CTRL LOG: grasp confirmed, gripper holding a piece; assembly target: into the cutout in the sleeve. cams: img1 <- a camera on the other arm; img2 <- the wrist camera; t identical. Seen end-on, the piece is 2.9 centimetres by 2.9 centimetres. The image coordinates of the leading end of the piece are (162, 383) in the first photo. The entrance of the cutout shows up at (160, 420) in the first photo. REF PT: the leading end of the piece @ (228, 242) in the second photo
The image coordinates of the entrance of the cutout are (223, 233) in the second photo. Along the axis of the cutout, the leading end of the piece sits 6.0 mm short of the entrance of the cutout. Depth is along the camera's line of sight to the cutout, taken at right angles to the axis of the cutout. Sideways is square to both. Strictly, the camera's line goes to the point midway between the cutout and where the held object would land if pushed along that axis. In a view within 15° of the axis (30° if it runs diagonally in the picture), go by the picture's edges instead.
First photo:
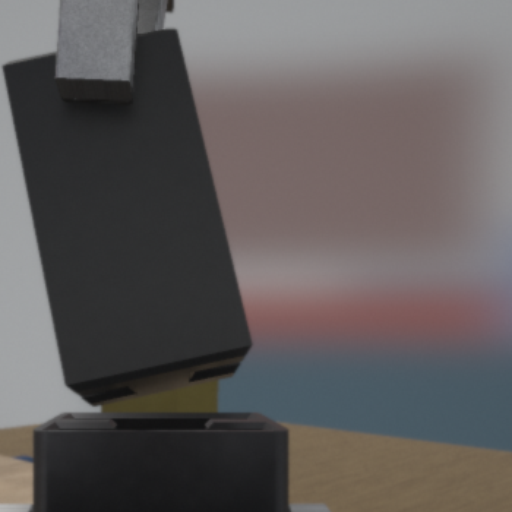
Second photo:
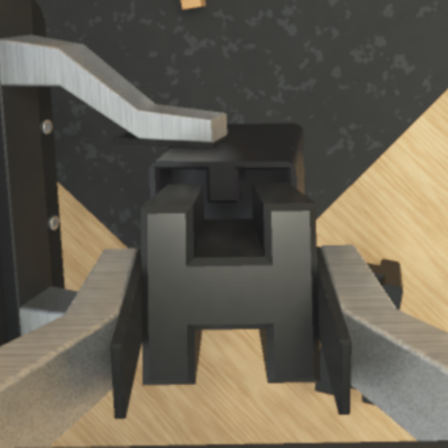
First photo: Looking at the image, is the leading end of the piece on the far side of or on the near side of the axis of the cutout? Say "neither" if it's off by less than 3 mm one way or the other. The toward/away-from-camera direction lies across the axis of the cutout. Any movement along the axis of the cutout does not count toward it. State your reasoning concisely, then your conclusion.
The first photo: tip at (162, 383), cutout at (160, 420)
The second photo: tip at (228, 242), cutout at (223, 233)
Let g be the gap along the axis, d the offset away from the first photo's camera, and s the offset to the right in the first photo
s ≈ 0.2 mm
In the first photo it looks 6.2 mm out along the axis: 1.0 g + 0.08 d = 6.2
In the second photo it looks 2.1 mm across the axis (right is positive): 0.91 d + 0.4 s = 2.1
Solving: g = 6.0 mm, d = 2.2 mm
So: neither

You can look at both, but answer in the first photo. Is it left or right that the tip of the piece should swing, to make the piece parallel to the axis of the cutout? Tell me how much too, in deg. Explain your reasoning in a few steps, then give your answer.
Tip at (162, 383)
50 mm back along its center line: (103, 114)
If it were straight, that would be at (162, 90)
The difference has a component of 60.4 px left
At about 5.71 px/mm, that's 60.4 / 5.71 = 10.6 mm
Its back end leans asin(10.6 / 50) = 12° that way, so its tip points right
So: 12° left

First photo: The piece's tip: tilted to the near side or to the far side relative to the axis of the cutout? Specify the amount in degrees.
9° to the near side
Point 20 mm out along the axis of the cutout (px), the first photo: (160, 300)
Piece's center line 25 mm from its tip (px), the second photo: (229, 261)
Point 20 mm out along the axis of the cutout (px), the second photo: (210, 264)
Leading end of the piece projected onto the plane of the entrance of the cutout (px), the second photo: (232, 234)
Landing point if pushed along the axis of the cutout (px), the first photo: (162, 419)

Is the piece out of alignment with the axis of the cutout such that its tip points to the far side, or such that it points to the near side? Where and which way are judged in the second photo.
Far side

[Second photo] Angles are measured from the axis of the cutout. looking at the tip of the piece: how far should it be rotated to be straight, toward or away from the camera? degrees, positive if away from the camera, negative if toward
-15°

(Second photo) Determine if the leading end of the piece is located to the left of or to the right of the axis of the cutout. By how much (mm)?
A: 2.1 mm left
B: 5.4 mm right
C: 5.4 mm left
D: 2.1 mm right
D

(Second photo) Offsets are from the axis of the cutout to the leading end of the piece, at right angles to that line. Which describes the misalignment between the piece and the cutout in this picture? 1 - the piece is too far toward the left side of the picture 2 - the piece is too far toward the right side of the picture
2
